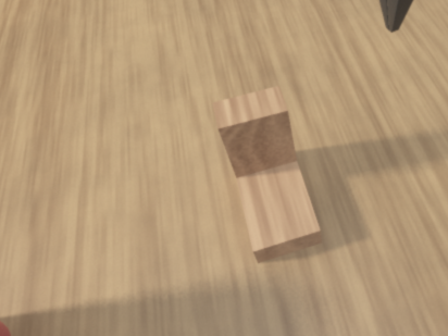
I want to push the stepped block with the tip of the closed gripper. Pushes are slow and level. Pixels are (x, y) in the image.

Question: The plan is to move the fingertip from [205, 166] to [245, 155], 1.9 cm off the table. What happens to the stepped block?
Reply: It slides, and turns clockwise by about 15° (seen from above).
